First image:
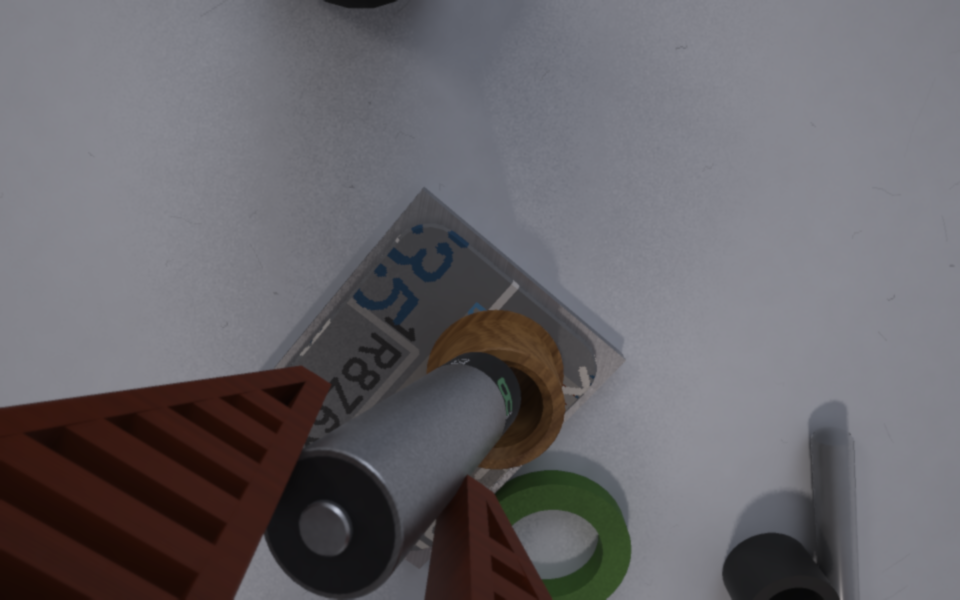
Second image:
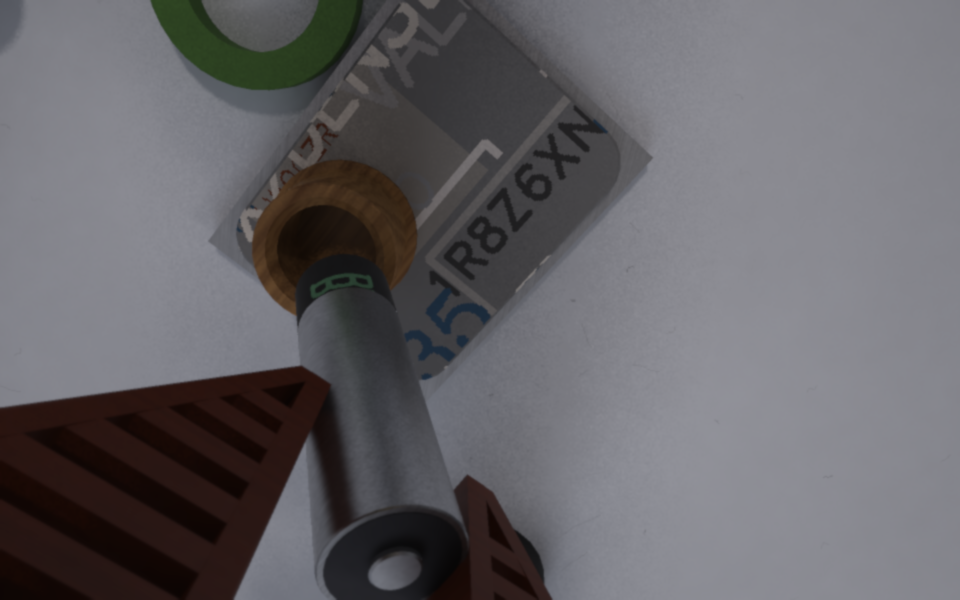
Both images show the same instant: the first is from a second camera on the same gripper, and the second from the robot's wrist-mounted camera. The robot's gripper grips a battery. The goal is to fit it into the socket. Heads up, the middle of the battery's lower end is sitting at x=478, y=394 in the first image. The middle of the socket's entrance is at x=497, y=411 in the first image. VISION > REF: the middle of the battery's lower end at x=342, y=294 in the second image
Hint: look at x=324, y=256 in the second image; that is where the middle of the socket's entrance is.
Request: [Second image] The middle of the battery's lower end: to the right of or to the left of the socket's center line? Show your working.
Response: Tip at x=342, y=294, socket at x=324, y=256
Gap along the axis ≈ 5.1 mm
Pushed straight in, it lands at x=347, y=286
Its miss has a component of 21.1 px to the right
Scale that way ≈ 4.9 px/mm
Offset = 21.1 / 4.9 = 4.3 mm
=> Right
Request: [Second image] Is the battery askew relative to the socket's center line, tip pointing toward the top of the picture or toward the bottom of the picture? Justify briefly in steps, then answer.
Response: Tip at x=342, y=294
50 mm back along its center line: x=377, y=473
If it were straight, that would be at x=262, y=419
The difference has a component of 65.2 px toward the bottom of the picture
At about 6.64 px/mm, that's 65.2 / 6.64 = 9.8 mm
Its back end leans asin(9.8 / 50) = 11° that way, so its tip points toward the top of the picture
=> Up
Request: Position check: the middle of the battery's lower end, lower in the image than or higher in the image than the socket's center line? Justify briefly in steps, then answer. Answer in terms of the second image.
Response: Tip at x=342, y=294, socket at x=324, y=256
Gap along the axis ≈ 5.1 mm
Pushed straight in, it lands at x=347, y=286
Its miss has a component of 30.2 px toward the bottom of the picture
Scale that way ≈ 4.72 px/mm
Offset = 30.2 / 4.72 = 6.4 mm
=> Lower
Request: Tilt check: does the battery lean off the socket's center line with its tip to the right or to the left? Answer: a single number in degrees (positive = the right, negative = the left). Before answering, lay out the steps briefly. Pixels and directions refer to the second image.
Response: Tip at x=342, y=294
50 mm back along its center line: x=377, y=473
If it were straight, that would be at x=262, y=419
The difference has a component of 103.3 px to the right
At about 7.56 px/mm, that's 103.3 / 7.56 = 13.7 mm
Its back end leans asin(13.7 / 50) = 16° that way, so its tip points to the left
=> -16
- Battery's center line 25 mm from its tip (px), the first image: x=439, y=428
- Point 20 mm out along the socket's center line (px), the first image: x=501, y=459
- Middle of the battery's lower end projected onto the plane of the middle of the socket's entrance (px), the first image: x=478, y=384
